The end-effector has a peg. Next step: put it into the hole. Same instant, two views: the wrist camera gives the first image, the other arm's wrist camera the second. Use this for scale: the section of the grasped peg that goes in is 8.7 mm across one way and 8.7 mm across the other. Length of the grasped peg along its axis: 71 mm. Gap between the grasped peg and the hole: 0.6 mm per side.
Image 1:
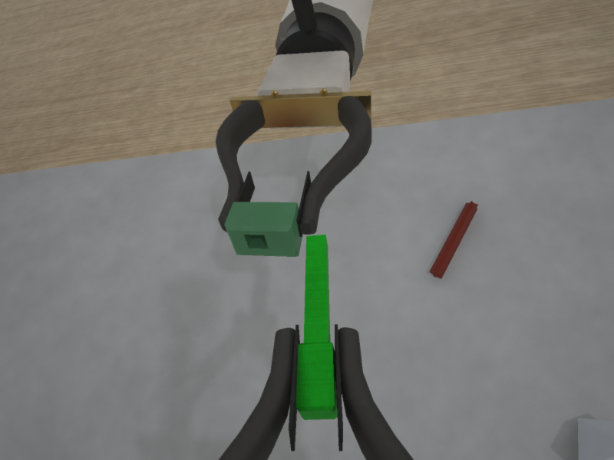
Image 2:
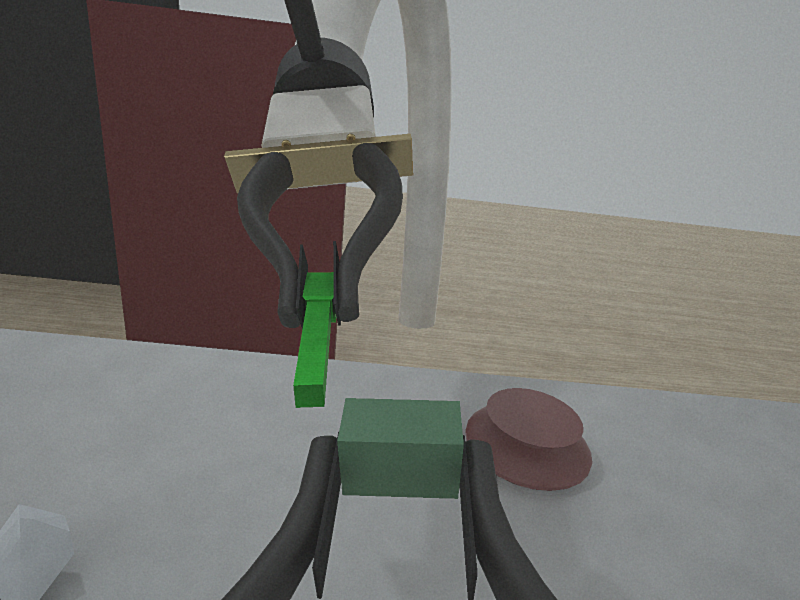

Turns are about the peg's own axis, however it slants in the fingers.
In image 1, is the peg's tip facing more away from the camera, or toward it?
Away
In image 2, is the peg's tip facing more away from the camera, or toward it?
Toward
